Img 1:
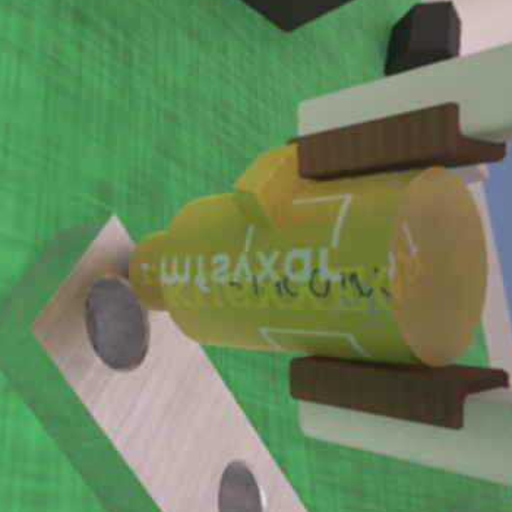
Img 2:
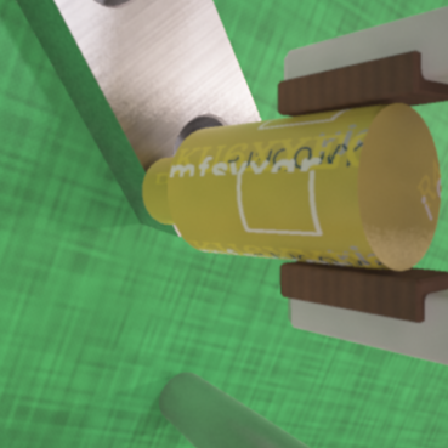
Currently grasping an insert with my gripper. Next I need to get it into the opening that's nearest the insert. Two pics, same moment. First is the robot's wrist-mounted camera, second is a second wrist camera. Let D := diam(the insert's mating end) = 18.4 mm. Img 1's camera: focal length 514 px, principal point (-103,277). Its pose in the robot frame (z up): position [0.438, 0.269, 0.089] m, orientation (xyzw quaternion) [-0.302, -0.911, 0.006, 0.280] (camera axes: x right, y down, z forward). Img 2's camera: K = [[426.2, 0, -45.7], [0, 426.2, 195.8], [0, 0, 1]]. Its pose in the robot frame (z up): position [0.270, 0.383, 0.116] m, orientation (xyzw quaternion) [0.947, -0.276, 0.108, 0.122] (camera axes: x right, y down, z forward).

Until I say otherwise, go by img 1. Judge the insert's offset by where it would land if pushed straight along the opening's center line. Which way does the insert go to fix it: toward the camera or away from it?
Toward the camera, 14.5 mm.
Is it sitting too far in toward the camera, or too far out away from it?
Too far out away from it
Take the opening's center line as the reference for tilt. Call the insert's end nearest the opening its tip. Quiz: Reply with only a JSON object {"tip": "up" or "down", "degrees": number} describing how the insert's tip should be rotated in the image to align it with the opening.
{"tip": "down", "degrees": 9}
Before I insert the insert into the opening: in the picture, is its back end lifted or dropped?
Dropped
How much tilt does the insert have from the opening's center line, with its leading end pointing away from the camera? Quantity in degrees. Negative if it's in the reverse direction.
+8
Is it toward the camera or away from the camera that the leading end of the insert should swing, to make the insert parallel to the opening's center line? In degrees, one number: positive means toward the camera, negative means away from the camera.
+8
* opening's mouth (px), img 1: (119,322)
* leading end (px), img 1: (156,271)
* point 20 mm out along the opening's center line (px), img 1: (212,311)
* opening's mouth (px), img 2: (204,152)
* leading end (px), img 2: (165,191)
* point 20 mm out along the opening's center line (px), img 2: (272,158)
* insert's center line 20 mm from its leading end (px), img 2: (237,189)
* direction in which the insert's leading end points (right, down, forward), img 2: [-0.40, 0.00, 0.92]
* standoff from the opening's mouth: 2.0 mm
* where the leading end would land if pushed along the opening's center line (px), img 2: (160,189)
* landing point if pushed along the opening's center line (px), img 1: (148,273)
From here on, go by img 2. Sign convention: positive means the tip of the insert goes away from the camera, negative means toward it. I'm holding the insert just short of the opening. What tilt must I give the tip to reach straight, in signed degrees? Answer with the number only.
7
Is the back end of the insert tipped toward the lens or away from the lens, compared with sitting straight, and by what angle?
Away from the lens, 7°
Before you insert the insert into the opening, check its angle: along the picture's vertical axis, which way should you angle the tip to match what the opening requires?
Up
